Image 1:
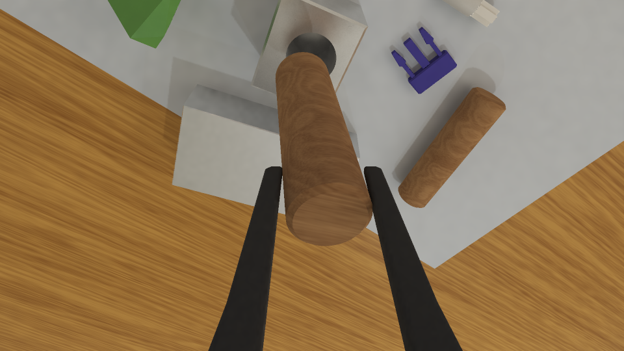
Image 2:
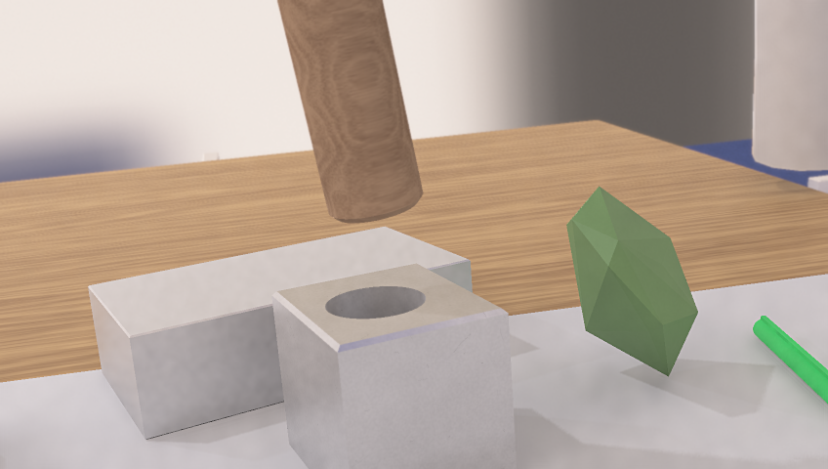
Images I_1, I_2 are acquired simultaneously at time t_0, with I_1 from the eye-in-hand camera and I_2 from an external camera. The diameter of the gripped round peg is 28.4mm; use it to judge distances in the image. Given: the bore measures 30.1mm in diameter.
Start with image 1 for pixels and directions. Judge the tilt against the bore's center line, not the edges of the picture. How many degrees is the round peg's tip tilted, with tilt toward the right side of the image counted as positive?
-8°

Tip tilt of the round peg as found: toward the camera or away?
As found, the tip is tilted 2° toward the camera.

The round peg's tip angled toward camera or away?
toward

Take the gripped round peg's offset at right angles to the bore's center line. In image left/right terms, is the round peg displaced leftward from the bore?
Yes

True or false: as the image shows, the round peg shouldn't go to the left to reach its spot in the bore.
True
